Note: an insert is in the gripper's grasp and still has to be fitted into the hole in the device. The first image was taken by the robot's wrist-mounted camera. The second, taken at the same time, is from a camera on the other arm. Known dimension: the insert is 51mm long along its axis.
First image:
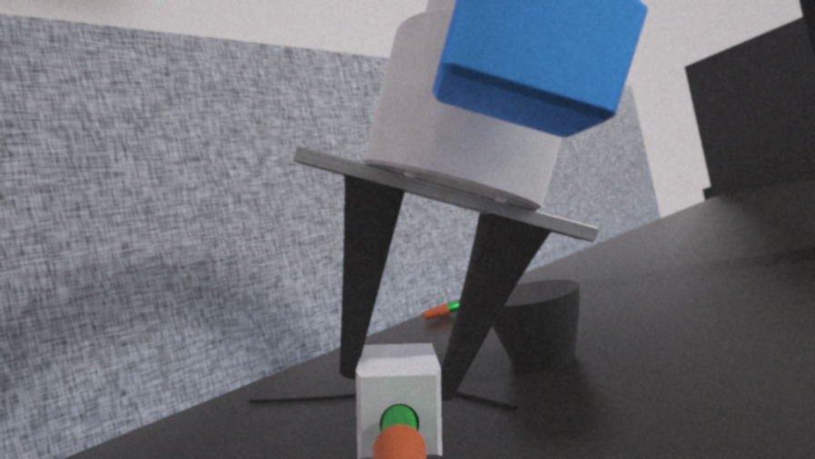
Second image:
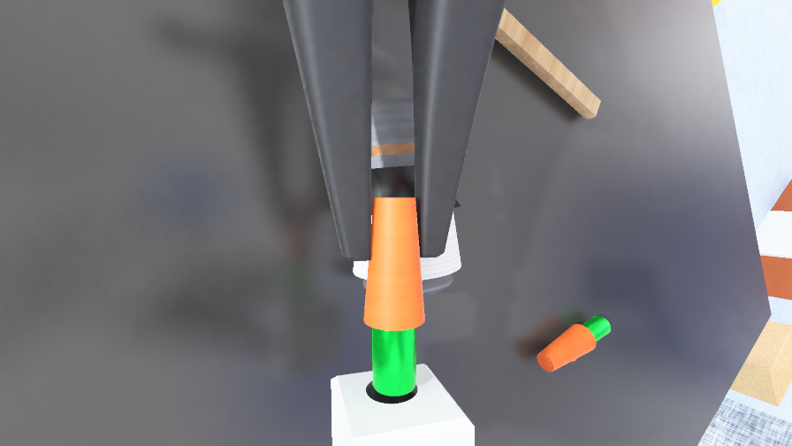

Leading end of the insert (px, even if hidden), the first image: x=399, y=421
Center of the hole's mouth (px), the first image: x=399, y=423
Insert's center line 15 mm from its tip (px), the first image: x=399, y=445
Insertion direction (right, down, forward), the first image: [-0.04, 0.01, 1.00]
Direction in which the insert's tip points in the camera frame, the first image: [-0.04, 0.01, 1.00]
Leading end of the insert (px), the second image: x=394, y=384
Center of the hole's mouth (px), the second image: x=391, y=388
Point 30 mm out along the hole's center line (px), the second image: x=391, y=282
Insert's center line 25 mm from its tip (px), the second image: x=394, y=294
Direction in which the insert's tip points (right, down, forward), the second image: [0.00, 1.00, 0.09]
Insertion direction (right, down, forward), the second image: [0.00, 1.00, 0.09]
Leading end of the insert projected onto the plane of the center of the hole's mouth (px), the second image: x=394, y=392
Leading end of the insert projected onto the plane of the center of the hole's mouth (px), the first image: x=398, y=418

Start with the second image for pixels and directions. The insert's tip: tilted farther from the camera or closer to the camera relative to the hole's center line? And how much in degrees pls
0 degrees

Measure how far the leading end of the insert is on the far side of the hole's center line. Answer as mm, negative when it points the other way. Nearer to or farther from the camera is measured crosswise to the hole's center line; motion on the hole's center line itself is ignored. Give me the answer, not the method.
-1.8

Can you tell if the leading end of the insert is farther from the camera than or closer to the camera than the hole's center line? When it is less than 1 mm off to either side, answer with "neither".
Closer

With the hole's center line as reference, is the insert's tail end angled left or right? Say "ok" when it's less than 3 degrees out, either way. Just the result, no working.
ok
